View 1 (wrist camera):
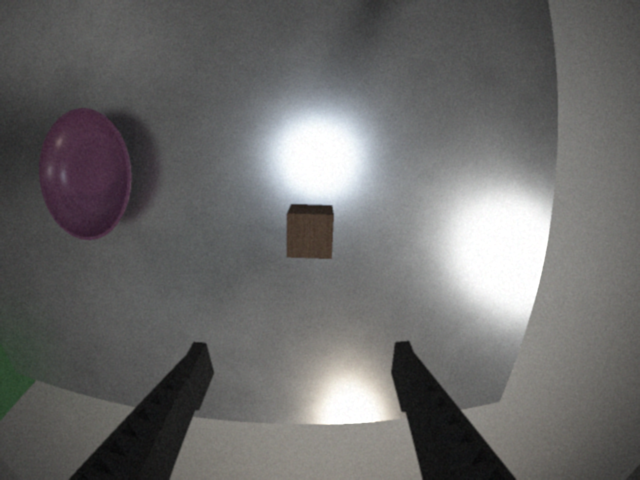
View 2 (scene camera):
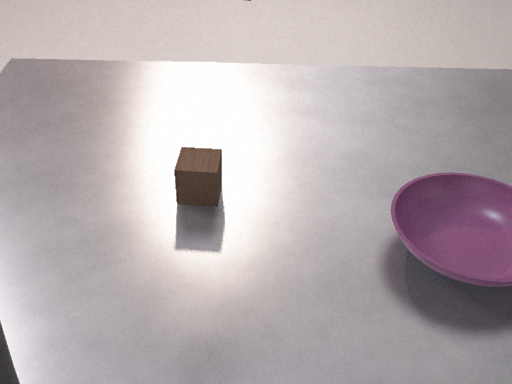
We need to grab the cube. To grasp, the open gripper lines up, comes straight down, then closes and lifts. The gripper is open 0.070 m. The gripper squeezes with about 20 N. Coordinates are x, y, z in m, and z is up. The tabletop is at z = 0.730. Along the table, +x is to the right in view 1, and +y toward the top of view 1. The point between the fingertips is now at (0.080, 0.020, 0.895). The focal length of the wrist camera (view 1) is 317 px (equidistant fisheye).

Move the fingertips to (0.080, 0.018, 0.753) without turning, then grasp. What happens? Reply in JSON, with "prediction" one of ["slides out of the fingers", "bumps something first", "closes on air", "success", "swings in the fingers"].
{"prediction": "success"}

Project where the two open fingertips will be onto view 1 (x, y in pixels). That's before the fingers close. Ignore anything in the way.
(267, 244) and (355, 242)

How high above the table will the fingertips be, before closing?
0.023 m

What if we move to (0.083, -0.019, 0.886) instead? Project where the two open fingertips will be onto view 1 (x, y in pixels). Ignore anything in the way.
(238, 406) and (384, 406)

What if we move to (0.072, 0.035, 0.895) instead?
(183, 326) and (373, 327)

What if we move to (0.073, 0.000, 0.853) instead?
(226, 337) and (358, 337)

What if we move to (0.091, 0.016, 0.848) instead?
(259, 308) and (395, 304)

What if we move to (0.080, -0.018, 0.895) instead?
(227, 420) and (381, 421)

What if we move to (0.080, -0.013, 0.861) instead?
(240, 365) and (372, 365)

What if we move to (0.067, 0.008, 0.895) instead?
(188, 377) and (356, 382)

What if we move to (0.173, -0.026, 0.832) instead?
(399, 351) and (495, 340)
